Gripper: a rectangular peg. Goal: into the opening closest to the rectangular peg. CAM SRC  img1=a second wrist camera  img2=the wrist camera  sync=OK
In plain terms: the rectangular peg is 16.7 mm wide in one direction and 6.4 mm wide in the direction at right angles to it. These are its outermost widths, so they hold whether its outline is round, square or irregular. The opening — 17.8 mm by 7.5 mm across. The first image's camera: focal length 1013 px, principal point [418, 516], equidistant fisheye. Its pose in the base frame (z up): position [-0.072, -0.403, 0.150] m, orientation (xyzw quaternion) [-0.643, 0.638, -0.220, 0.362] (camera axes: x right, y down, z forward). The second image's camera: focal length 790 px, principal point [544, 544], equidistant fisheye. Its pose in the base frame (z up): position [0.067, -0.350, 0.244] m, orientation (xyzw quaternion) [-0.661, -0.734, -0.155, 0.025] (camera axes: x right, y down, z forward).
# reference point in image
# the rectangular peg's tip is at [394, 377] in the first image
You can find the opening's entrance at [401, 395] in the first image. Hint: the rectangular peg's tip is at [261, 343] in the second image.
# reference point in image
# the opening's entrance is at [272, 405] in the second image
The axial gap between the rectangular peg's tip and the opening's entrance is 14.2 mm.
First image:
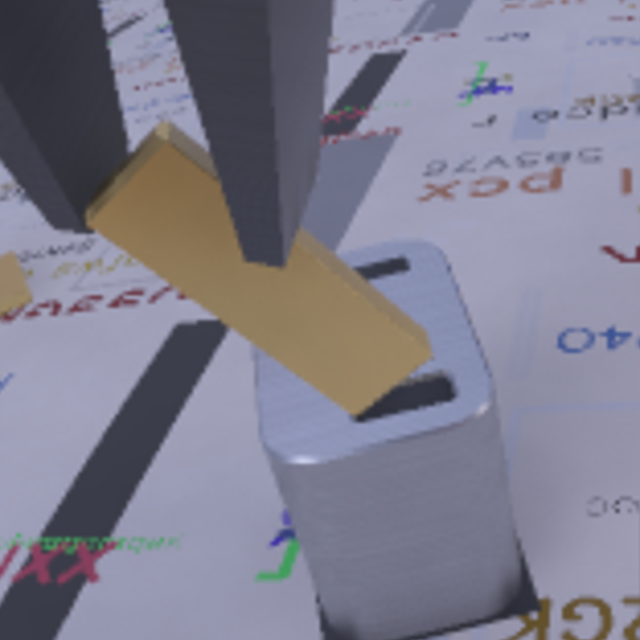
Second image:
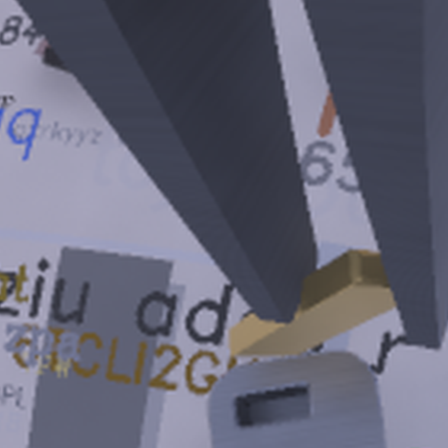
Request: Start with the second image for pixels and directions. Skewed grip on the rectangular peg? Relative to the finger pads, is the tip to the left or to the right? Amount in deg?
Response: left, 44°
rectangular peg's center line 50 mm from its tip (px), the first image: [145, 186]
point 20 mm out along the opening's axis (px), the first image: [380, 302]
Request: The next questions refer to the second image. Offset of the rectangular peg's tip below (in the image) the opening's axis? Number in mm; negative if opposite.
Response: -12.7
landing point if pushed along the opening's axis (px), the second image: [268, 352]
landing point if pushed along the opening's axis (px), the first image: [409, 443]
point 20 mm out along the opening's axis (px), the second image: [262, 398]
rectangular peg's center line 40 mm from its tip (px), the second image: [352, 291]
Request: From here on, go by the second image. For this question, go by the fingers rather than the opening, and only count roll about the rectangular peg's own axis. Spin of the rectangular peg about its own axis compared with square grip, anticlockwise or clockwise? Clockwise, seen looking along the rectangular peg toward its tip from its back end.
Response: anticlockwise
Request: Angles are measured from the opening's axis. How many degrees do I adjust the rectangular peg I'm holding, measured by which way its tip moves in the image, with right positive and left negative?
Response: 31°
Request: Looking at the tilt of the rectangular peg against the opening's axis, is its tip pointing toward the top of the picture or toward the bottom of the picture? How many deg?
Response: down, 6°
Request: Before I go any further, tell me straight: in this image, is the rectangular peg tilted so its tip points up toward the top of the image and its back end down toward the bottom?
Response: No
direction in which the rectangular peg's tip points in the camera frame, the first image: [0.64, 0.44, 0.63]
